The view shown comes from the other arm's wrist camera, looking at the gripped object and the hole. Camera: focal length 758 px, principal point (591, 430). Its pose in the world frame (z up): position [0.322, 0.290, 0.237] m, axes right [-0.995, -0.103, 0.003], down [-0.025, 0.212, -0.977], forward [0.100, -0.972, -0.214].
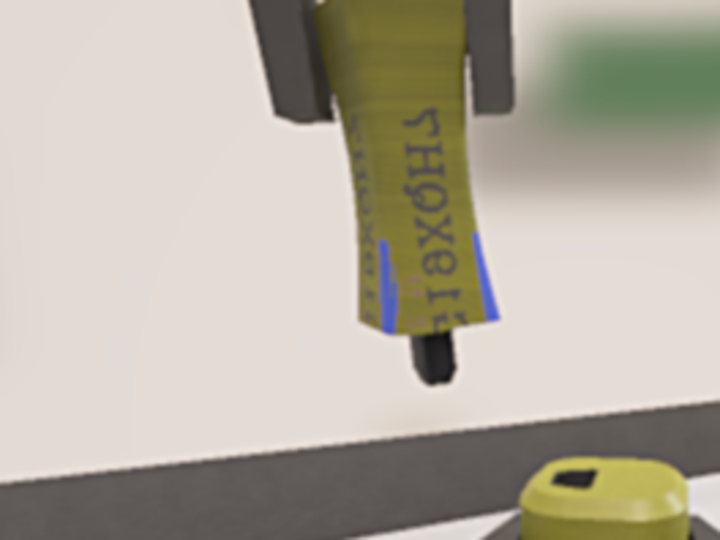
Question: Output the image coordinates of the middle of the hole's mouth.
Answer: (574, 478)
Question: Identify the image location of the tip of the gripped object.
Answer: (435, 382)
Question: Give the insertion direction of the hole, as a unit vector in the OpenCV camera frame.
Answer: [0.00, 0.97, 0.26]
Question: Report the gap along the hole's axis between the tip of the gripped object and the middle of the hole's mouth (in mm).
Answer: 12.1 mm
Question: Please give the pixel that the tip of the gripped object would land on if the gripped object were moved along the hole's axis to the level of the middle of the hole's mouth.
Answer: (439, 460)
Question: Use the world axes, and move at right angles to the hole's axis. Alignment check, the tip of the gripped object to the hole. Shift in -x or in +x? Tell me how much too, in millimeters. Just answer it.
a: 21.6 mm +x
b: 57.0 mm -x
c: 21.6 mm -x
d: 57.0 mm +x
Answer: c
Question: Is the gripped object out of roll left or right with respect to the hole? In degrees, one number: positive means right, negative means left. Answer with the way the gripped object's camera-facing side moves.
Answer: 39
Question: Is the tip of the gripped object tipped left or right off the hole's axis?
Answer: Right
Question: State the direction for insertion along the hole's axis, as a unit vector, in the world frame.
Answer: [0.00, -0.05, -1.00]
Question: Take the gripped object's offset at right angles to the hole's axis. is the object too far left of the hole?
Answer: yes
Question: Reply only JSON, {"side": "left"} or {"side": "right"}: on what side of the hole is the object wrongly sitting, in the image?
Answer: {"side": "left"}
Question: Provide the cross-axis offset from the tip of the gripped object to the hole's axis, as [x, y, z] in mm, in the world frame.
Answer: [-21.6, 6.6, -0.3]
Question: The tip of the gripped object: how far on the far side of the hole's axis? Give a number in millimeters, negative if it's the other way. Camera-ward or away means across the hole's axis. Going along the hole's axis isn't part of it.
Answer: 11.3
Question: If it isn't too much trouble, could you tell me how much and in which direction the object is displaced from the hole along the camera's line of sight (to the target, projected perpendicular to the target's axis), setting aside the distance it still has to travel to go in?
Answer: 11.3 mm away from the camera
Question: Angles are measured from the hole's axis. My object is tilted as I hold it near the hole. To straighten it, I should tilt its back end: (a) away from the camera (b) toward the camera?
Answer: a
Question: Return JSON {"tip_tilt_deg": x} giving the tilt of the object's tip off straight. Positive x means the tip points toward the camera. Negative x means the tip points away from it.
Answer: {"tip_tilt_deg": -3}
